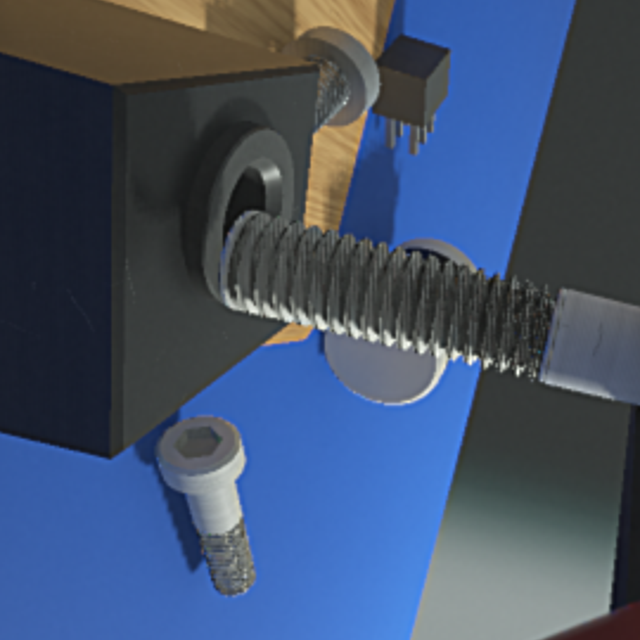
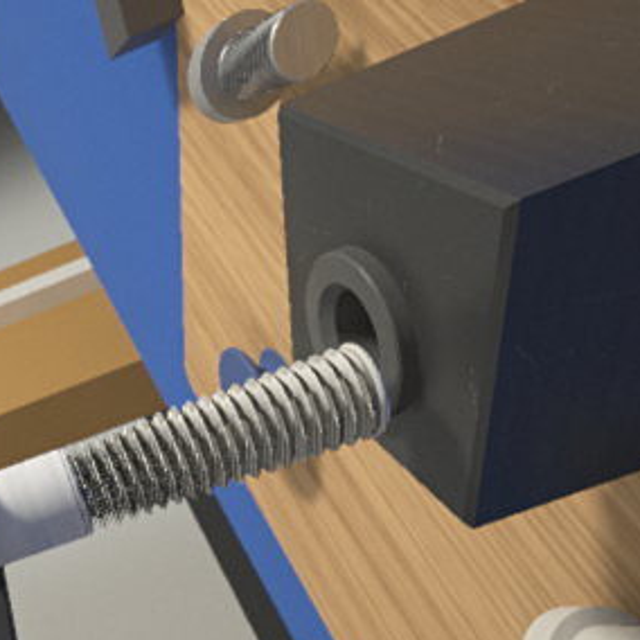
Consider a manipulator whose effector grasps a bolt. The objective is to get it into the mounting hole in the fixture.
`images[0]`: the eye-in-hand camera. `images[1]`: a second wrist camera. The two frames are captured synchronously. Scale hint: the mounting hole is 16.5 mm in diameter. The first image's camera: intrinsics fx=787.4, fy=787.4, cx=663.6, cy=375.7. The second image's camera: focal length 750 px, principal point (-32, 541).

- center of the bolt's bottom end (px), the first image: (241, 259)
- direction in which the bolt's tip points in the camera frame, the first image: [-0.96, -0.23, -0.14]
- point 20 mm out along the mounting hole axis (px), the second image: (237, 382)
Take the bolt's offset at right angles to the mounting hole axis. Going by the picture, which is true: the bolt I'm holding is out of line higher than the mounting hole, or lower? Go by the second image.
lower
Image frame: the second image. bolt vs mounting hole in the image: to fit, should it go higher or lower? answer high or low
high
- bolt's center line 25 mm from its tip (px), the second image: (211, 443)
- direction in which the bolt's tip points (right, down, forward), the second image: [0.93, -0.33, -0.14]
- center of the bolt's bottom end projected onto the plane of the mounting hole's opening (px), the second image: (401, 375)
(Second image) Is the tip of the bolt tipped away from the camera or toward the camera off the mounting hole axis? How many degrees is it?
toward, 2°
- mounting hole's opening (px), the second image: (347, 340)
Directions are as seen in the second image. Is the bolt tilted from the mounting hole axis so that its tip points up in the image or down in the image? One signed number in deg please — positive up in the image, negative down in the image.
-1
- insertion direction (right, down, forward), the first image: [-0.96, -0.26, -0.10]
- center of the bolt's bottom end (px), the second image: (365, 389)
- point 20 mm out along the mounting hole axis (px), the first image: (372, 250)
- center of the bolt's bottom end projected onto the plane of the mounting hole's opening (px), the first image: (203, 248)
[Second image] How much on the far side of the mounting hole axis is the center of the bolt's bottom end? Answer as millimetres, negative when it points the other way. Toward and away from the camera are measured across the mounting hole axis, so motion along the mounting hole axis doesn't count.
-13
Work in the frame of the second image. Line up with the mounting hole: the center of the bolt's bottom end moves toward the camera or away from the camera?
away
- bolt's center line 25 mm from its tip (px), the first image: (407, 299)
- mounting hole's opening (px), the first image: (254, 218)
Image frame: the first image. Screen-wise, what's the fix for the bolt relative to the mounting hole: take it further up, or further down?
Take it further up on the screen.
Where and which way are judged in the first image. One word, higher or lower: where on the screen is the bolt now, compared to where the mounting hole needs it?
lower
